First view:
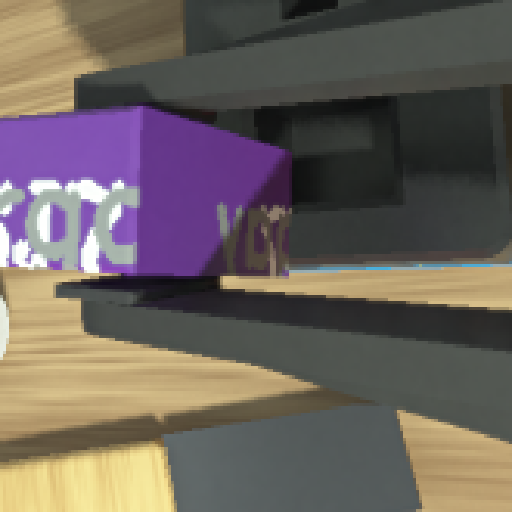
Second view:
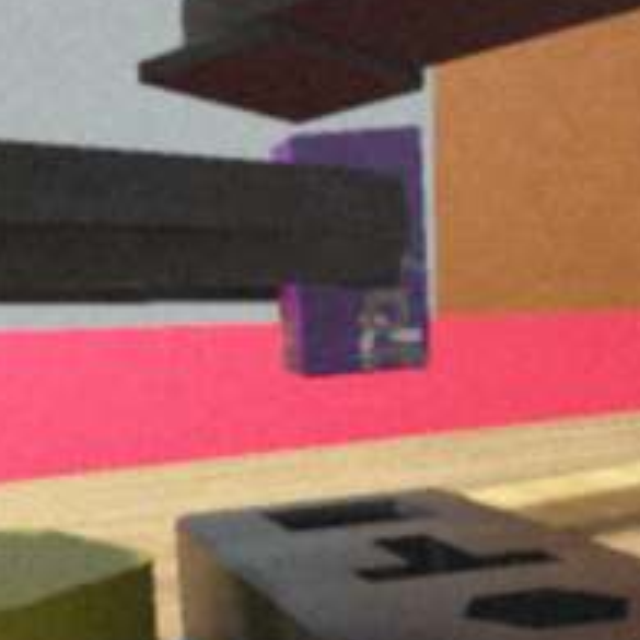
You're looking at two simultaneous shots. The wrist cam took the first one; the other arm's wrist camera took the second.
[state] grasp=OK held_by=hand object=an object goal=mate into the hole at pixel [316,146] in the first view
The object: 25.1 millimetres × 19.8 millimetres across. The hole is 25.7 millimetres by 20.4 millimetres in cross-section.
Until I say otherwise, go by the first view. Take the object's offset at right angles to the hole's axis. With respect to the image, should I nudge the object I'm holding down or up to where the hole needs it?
up
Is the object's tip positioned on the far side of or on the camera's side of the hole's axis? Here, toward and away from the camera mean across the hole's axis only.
far side
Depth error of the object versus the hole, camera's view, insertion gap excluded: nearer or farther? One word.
farther
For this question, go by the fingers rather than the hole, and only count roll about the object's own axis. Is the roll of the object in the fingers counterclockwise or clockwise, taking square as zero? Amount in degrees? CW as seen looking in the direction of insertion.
0 deg
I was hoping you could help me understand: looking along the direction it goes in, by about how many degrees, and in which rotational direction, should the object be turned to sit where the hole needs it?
5° counterclockwise
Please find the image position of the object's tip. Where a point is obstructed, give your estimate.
(218, 214)
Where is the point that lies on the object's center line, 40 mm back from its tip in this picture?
(76, 193)
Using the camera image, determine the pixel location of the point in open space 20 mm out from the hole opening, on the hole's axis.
(272, 130)
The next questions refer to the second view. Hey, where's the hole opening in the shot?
(348, 514)
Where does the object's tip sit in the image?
(355, 370)
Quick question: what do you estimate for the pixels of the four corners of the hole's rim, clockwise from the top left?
(269, 513), (393, 500), (432, 515), (298, 530)
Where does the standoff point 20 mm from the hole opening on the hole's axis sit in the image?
(343, 410)
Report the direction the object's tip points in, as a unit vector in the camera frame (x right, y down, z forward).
[0.08, 0.98, 0.17]
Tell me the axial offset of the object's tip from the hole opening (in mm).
26.1 mm
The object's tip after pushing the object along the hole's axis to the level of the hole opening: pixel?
(361, 500)
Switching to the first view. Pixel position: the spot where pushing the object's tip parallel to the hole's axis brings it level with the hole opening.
(282, 224)
